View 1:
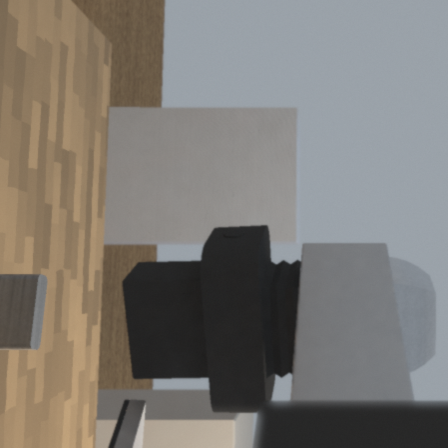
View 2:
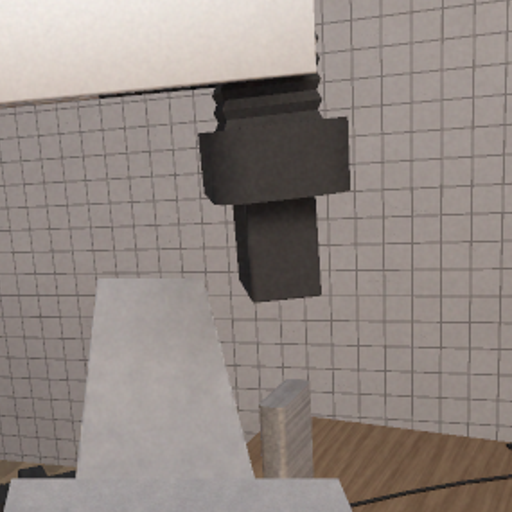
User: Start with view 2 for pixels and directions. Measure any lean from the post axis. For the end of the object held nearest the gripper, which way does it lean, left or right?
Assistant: left
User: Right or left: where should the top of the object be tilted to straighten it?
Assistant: right
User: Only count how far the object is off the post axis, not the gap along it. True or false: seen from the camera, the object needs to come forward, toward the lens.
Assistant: False
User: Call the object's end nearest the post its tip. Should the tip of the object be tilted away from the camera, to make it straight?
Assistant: Yes
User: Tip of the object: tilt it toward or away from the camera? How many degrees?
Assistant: Away, 2°
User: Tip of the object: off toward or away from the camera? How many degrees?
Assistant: Toward, 2°
